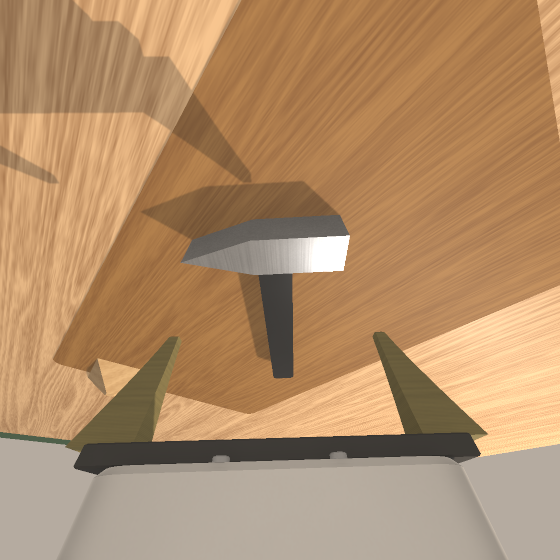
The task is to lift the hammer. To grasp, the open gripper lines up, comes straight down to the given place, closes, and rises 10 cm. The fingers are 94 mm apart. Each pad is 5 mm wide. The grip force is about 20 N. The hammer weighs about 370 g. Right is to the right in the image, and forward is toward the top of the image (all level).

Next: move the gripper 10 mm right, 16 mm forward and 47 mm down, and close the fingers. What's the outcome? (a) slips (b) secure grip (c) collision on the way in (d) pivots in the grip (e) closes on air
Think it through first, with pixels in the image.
Open fingertips: [213, 254] and [371, 251]
Their height above the table: 17 mm
Way in: a finger hits the hammer at [210, 258].
Answer: c

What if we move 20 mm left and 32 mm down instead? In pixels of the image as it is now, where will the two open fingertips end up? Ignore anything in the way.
[162, 292] and [322, 288]

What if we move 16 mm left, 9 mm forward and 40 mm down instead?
[170, 272] and [329, 269]

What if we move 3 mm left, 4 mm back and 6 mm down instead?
[179, 333] and [360, 329]

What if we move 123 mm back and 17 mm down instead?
[226, 398] and [329, 396]

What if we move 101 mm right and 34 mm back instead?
[369, 367] and [525, 363]

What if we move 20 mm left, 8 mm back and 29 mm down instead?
[164, 304] and [320, 301]

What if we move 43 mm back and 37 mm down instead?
[213, 328] and [340, 325]

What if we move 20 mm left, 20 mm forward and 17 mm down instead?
[136, 285] and [331, 281]
